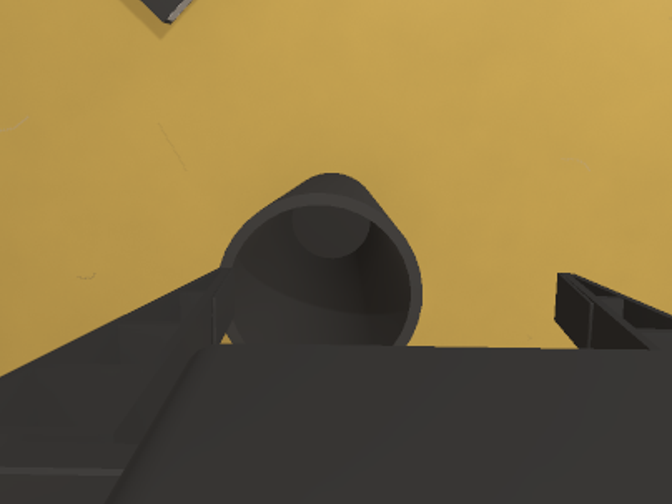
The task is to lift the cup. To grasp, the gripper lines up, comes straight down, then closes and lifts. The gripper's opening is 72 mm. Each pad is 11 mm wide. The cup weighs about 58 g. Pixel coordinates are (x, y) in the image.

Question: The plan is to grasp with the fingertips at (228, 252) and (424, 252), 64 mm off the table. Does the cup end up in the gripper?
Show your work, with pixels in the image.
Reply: Way in: clear.
The fingers overlap it by 49 mm from their tips.
Width at the pads: 58 mm
Once gripped, the pads press on it head-on.
Weight: about 58 g
Center of mass: (326, 247), 1 mm horizontally from the middle of where it's gripped
The pads can hold that.
Answer: Yes.
